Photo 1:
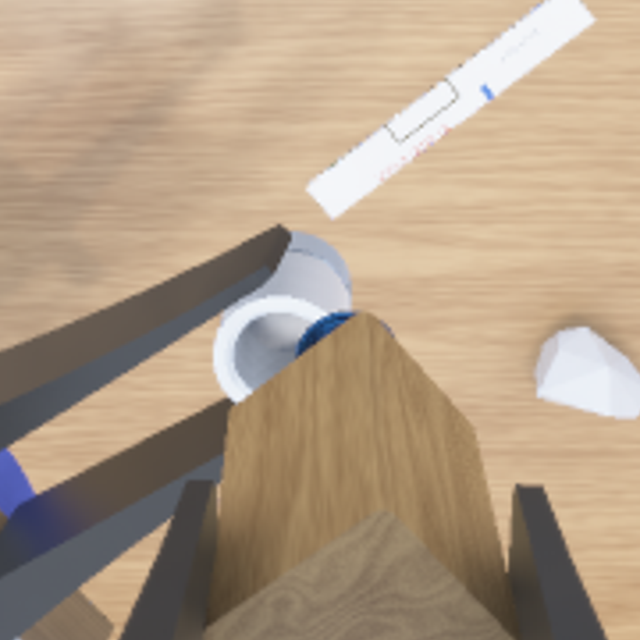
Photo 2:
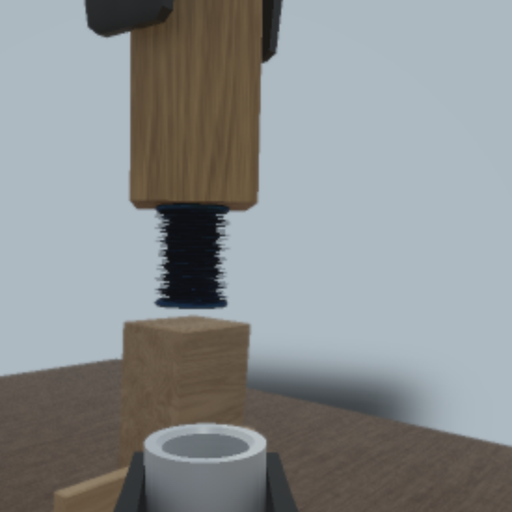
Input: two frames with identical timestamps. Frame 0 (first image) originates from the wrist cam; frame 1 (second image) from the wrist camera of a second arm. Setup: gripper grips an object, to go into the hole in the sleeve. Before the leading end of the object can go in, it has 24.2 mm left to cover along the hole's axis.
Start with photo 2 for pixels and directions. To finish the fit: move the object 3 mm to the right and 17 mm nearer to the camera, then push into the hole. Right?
Yes. It's already straight, so go ahead.
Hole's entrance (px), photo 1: (281, 359)
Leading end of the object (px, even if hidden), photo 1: (348, 356)
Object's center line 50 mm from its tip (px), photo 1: (360, 553)
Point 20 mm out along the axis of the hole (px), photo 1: (272, 415)
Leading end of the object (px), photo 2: (191, 306)
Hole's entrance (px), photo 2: (205, 441)
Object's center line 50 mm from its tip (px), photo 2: (195, 54)
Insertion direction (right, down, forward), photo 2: [0.01, 0.98, 0.19]
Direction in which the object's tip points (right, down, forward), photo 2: [-0.01, 0.99, 0.16]
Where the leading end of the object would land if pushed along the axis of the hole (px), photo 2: (192, 416)
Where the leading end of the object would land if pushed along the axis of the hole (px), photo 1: (350, 293)
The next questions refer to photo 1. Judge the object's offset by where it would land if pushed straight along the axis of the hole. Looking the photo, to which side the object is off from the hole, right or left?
Right
